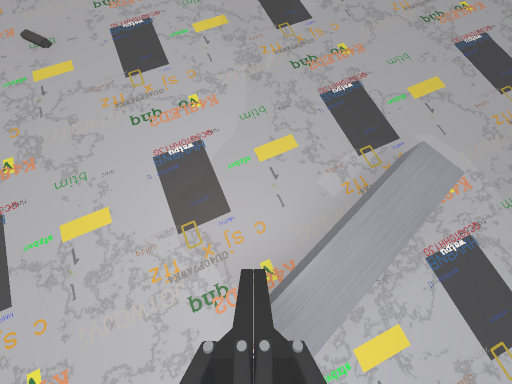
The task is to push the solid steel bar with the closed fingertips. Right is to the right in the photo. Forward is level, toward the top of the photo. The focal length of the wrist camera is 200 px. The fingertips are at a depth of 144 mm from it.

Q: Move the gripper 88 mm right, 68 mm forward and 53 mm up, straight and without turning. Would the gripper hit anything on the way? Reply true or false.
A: false

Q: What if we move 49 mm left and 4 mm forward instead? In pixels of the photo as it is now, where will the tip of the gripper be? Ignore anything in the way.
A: (185, 274)

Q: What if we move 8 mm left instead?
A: (242, 280)

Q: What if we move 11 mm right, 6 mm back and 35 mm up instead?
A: (272, 300)

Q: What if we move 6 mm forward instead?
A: (253, 271)
